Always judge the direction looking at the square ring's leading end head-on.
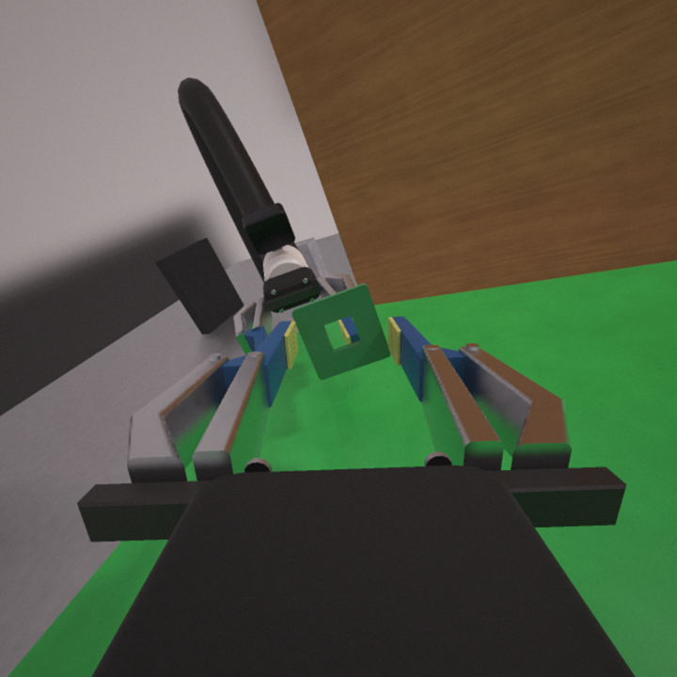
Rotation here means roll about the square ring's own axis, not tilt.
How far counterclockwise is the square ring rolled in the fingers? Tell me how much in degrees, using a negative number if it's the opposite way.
-18
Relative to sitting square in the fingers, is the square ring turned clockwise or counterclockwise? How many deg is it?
18 deg clockwise
